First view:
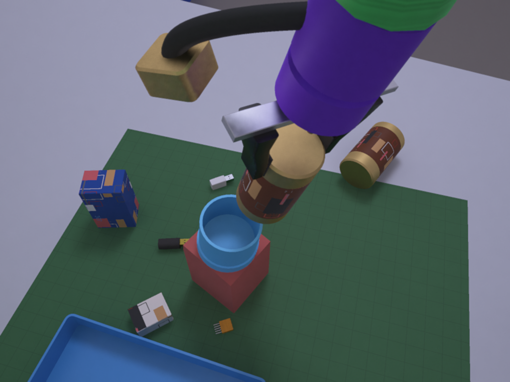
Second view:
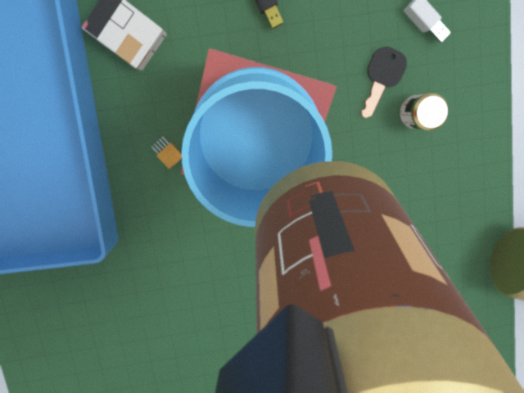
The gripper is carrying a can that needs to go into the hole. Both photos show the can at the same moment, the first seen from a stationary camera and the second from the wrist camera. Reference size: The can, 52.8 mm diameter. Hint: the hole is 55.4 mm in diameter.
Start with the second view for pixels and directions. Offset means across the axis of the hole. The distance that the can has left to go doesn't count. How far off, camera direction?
25 mm too far from the camera.

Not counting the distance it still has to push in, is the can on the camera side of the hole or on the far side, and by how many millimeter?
On the far side, 25 mm.

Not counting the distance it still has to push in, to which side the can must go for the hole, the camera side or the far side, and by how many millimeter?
To the camera side, 25 mm.

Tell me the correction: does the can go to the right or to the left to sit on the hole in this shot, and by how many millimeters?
To the left, 20 millimeters

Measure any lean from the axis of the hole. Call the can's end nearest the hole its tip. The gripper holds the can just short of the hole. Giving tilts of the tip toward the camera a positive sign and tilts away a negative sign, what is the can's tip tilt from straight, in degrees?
+6°

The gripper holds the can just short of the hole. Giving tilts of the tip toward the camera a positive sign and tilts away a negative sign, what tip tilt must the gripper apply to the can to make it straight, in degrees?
-6°
